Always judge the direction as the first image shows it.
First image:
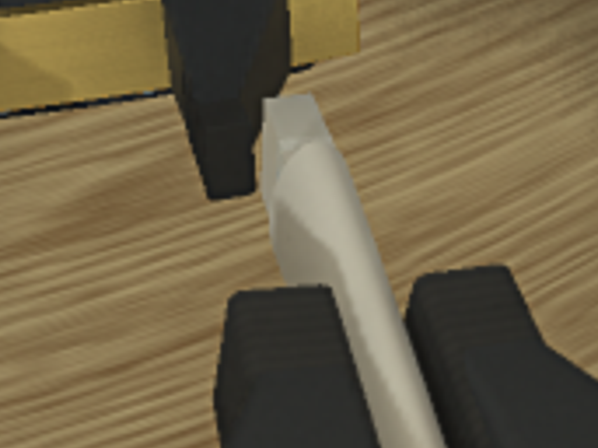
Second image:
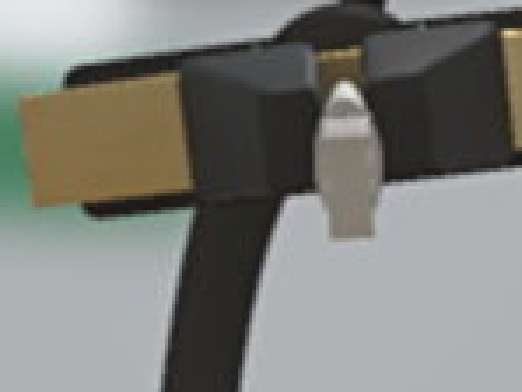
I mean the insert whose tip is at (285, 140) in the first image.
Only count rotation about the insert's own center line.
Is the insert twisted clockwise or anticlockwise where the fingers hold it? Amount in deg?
4° anticlockwise
